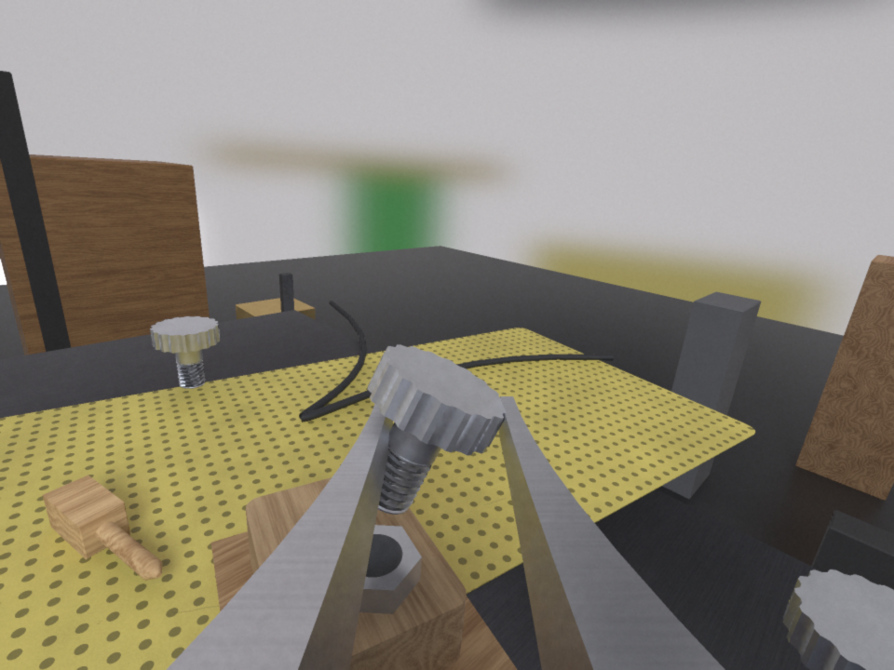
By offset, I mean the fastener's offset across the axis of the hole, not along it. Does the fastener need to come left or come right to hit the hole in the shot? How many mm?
Left, 3.5 mm
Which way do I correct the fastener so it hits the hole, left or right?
left
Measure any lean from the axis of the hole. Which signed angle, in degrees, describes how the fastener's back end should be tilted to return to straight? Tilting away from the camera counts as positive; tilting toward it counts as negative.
-3°
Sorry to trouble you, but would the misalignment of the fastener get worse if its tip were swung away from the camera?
No
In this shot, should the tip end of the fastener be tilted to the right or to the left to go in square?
It should be tilted to the right.
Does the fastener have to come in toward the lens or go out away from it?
in
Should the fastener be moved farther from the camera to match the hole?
No
